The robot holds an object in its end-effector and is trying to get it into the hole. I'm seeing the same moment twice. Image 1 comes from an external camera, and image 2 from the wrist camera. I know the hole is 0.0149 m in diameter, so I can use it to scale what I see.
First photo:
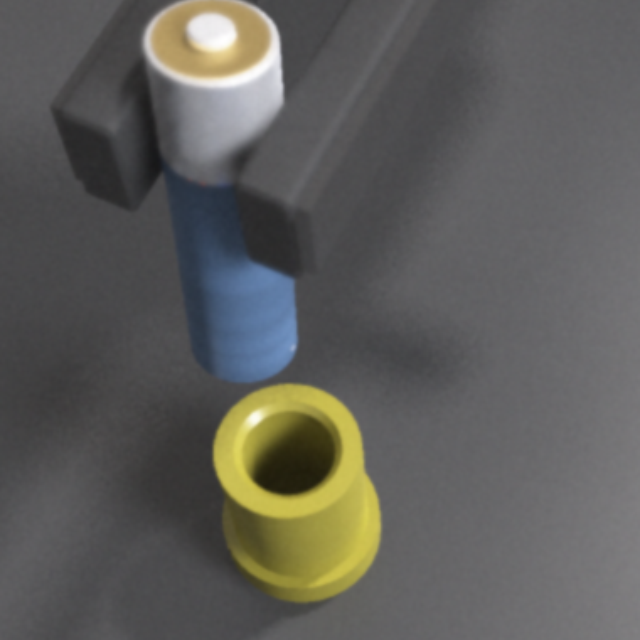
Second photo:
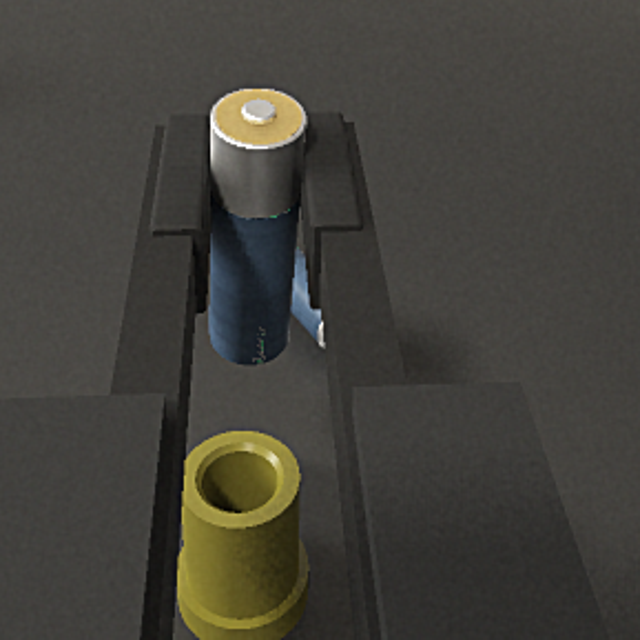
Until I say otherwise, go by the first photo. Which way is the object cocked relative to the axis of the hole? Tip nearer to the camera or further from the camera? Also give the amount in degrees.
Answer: nearer, 10°
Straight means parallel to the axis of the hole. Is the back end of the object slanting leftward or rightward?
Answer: It slants rightward.
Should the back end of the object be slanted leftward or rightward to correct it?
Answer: It should be slanted leftward.
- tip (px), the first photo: [244, 343]
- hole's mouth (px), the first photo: [288, 449]
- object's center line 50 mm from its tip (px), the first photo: [211, 37]
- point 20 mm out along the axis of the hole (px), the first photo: [276, 390]
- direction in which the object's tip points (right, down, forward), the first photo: [-0.06, 0.53, 0.85]
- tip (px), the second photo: [249, 334]
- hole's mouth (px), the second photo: [239, 476]
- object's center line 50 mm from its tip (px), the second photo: [258, 115]
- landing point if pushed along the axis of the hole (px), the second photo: [252, 469]
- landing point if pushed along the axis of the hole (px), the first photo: [269, 451]
